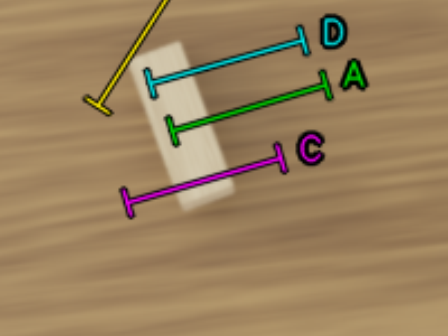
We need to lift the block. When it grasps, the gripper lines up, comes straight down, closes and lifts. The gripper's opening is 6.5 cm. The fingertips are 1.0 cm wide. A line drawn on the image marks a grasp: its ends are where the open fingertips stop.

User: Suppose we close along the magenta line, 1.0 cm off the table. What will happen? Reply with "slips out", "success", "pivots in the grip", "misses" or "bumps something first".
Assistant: success
